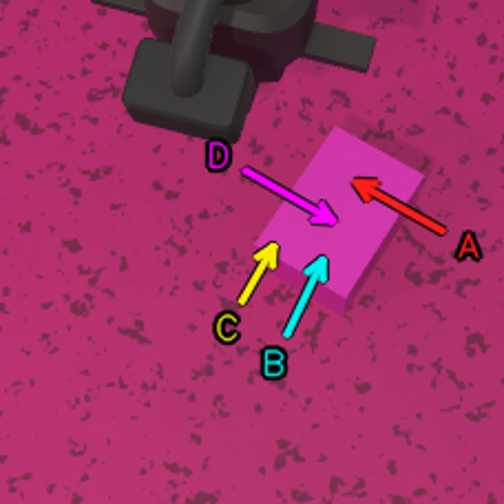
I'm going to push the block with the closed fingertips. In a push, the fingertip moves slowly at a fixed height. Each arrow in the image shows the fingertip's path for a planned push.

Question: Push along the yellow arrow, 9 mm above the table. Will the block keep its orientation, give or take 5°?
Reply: No.
